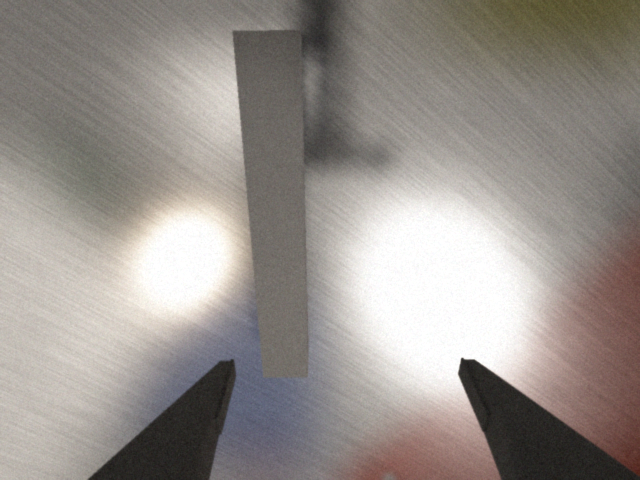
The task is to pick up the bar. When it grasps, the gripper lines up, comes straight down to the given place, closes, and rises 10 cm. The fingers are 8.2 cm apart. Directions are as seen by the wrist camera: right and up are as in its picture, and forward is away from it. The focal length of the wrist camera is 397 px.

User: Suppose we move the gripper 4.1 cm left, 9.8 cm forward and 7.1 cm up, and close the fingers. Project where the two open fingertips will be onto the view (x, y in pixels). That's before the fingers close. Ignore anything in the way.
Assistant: (203, 201) and (336, 200)

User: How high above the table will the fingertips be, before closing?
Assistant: 0.7 cm

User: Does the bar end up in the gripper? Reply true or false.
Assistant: true
